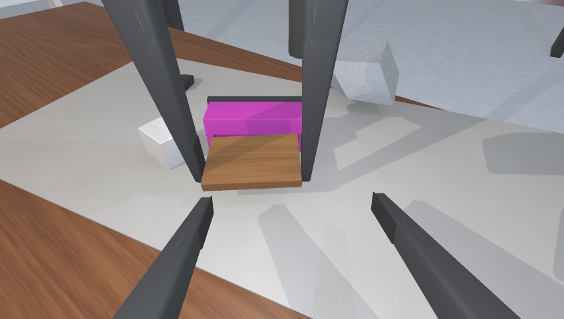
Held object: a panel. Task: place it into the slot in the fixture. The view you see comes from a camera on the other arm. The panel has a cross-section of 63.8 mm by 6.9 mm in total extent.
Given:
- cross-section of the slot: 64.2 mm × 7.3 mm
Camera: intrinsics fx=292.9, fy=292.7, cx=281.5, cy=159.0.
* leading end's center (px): (254, 138)
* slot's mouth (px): (256, 138)
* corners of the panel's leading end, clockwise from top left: (211, 137), (297, 133), (297, 140), (213, 144)
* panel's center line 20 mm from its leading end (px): (253, 156)
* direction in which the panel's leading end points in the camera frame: [-0.02, -0.69, 0.73]
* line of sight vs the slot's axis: 38°
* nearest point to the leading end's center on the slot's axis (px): (256, 139)
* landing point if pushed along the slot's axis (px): (255, 137)
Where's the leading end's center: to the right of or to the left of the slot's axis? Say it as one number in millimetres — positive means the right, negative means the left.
-1
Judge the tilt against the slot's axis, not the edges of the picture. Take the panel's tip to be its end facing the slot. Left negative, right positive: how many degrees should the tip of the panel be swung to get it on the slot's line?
2°
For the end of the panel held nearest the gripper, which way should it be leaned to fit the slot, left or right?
left
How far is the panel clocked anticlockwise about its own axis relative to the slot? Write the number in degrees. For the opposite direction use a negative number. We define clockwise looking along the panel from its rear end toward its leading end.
+2
